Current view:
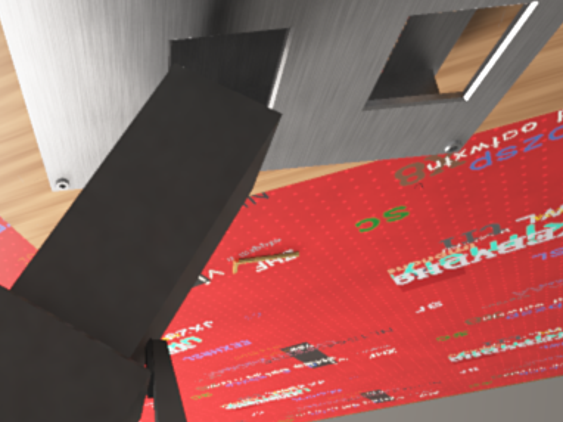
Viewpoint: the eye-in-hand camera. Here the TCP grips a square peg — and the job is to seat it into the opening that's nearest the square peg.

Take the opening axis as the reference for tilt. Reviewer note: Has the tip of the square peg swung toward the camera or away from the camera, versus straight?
The tip has swung 11.5° away from the camera.
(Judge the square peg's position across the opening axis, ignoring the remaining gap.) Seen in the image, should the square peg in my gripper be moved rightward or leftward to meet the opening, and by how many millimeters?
Rightward, 4.5 mm
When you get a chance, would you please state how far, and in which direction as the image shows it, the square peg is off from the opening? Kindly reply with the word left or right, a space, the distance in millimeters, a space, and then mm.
left 4.5 mm
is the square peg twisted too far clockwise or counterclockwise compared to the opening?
clockwise
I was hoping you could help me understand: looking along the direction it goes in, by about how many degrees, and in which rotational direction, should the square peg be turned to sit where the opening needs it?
3.8° counterclockwise
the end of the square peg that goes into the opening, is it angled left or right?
right
